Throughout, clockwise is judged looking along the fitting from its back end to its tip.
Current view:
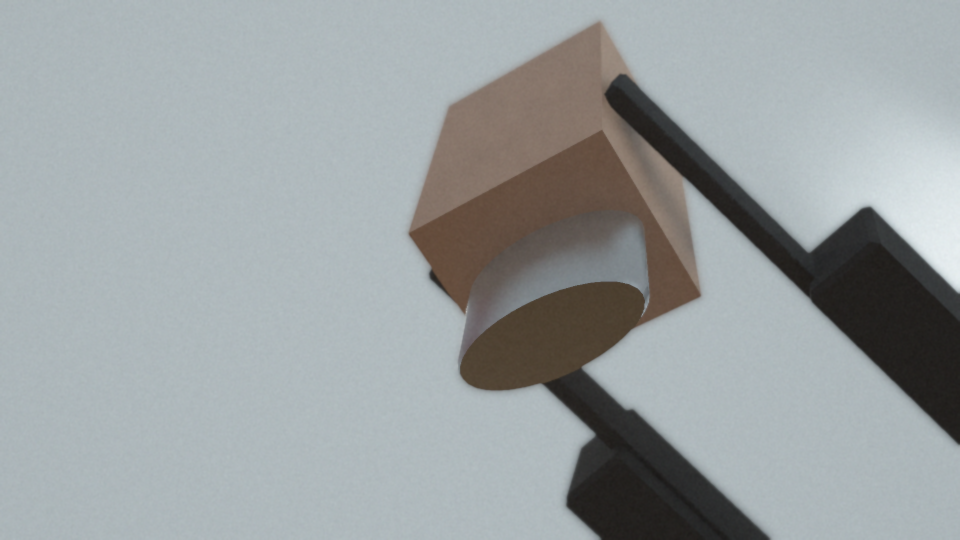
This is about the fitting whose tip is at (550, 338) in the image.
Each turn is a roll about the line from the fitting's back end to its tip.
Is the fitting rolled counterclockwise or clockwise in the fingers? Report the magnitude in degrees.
counterclockwise, 17°
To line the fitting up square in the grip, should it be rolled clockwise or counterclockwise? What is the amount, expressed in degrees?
clockwise, 17°
